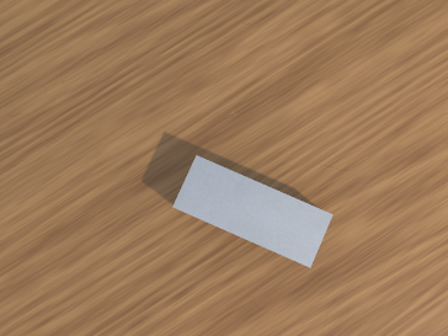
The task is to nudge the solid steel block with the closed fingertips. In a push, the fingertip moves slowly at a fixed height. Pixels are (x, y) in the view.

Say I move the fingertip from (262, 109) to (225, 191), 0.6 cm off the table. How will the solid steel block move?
It slides, and turns counterclockwise by about 15° (seen from above).
